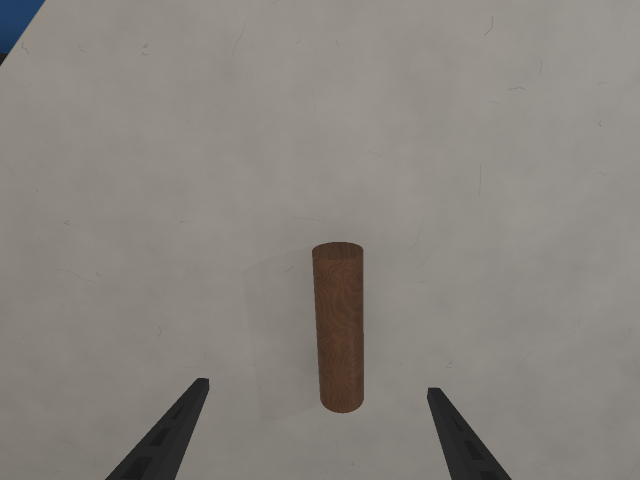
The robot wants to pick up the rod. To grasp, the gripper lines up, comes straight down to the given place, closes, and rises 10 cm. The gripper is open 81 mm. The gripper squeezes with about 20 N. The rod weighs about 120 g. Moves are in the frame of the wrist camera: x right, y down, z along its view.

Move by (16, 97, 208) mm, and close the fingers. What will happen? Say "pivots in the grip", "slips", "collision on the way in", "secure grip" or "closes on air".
closes on air

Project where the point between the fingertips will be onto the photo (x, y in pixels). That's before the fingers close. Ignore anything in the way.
(335, 397)

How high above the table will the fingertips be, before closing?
13 mm

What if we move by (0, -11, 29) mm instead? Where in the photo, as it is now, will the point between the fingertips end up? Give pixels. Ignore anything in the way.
(318, 337)

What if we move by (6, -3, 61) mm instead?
(330, 334)

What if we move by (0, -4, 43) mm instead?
(318, 344)

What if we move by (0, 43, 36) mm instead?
(318, 447)
